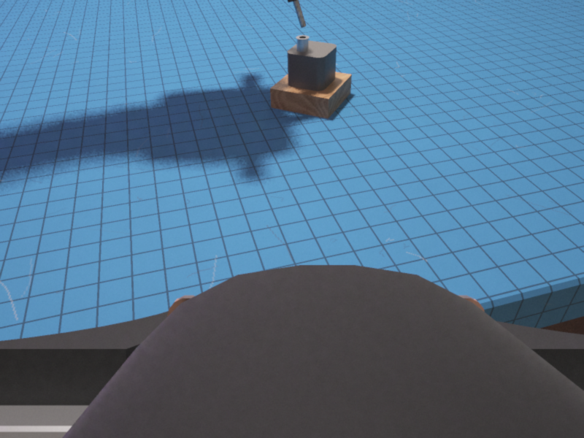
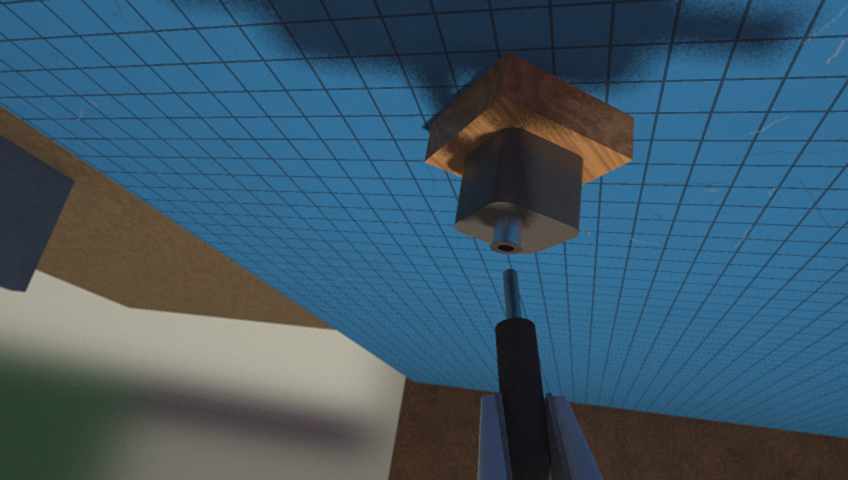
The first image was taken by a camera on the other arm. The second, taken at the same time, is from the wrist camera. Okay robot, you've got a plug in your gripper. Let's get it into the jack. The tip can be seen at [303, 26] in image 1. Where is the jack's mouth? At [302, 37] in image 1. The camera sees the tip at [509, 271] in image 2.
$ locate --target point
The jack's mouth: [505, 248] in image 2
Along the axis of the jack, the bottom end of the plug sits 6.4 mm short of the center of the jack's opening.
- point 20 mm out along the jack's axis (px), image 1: [302, 6]
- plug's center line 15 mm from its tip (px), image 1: [296, 4]
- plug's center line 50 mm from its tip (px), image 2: [527, 454]
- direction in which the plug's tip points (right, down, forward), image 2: [0.02, -0.77, 0.64]
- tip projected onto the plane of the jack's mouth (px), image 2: [512, 250]
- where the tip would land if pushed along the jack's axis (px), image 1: [303, 36]
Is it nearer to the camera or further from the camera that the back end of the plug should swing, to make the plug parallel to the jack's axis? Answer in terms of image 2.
further
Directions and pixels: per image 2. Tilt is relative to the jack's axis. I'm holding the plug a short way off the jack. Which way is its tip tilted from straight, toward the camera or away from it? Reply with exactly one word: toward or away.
away
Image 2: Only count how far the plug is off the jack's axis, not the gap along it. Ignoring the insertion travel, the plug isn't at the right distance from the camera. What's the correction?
Bring it closer to the camera.
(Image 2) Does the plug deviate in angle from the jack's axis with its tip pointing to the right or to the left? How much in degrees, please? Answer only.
left, 9°
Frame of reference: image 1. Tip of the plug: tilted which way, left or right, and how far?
18° to the right
